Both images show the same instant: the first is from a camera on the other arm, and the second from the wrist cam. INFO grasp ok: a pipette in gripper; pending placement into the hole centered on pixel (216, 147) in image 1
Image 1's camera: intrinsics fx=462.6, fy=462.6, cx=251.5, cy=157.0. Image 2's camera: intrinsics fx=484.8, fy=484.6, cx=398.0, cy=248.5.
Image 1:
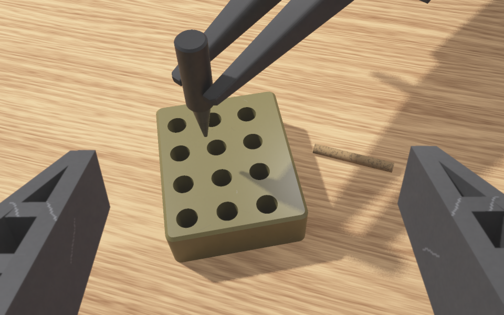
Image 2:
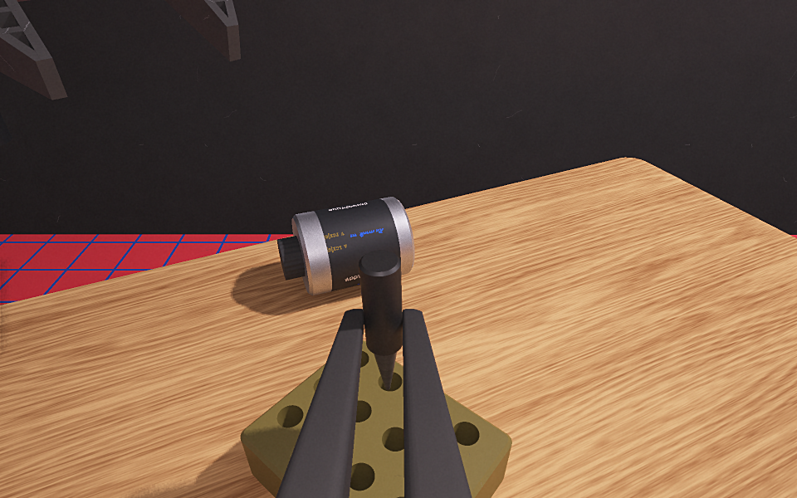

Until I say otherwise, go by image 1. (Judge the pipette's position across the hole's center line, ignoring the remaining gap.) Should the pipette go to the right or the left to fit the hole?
It should go to the right.

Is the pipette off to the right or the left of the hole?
It's off to the left.

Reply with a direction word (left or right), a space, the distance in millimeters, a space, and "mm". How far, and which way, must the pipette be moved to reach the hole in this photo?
right 4.8 mm

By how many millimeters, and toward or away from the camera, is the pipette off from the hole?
8.0 mm toward the camera.
